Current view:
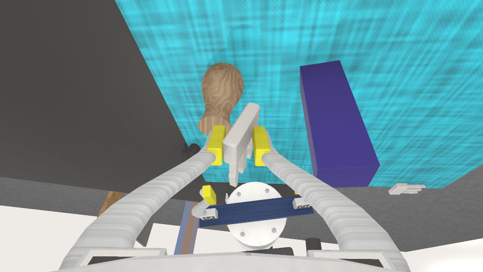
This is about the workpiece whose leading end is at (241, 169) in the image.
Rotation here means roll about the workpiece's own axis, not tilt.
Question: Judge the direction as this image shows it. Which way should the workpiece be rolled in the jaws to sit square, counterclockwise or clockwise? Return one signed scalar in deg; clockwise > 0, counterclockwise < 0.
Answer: -23
